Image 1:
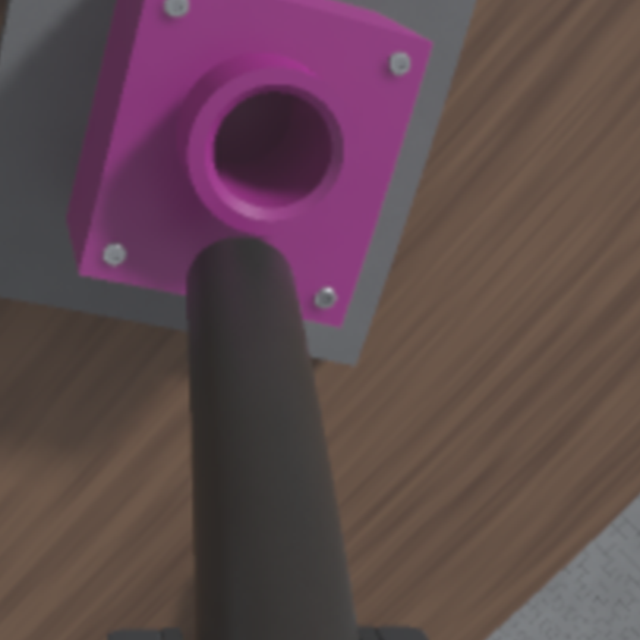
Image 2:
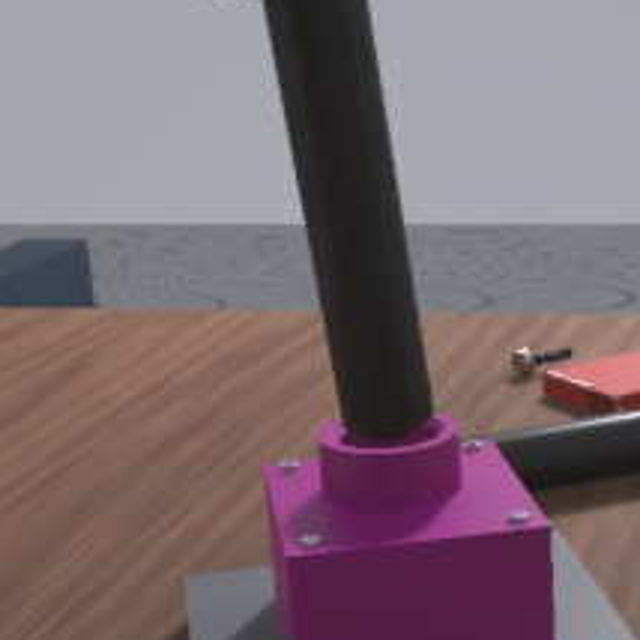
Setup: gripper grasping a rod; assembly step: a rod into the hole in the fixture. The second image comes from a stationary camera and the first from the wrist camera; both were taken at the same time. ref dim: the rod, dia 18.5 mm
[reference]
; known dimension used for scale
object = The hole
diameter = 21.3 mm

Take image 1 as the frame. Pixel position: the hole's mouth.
[275, 153]

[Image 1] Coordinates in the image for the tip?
[239, 280]

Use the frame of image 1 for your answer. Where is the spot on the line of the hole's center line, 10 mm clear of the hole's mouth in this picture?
[289, 169]

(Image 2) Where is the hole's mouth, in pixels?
[388, 430]

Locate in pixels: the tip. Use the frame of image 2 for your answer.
[390, 424]

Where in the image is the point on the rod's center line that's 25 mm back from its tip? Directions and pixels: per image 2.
[369, 308]

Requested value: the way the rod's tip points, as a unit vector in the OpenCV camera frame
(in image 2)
[0.13, 0.88, 0.45]

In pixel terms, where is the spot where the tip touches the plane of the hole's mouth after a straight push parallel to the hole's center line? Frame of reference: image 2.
[392, 462]

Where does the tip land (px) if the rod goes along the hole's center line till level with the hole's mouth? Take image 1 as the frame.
[230, 263]

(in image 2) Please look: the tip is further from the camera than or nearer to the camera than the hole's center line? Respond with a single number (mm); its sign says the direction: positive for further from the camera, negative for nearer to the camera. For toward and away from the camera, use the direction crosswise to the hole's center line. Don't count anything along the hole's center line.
-21

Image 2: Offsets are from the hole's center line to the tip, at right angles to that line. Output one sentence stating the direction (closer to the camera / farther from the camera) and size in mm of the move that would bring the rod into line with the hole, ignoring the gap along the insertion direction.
Move it 21 mm farther from the camera.

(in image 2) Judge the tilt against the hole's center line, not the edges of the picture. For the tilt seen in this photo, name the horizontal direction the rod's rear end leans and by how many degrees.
Left, 5°

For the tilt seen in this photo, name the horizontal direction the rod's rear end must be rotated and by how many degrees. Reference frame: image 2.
Right, 5°

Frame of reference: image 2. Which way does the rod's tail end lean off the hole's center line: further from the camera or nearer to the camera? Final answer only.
nearer

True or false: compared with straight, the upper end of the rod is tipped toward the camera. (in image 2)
True

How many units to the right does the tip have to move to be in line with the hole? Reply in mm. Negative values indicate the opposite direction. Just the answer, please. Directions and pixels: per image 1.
6

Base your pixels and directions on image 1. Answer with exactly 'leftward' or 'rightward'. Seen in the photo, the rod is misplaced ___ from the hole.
leftward
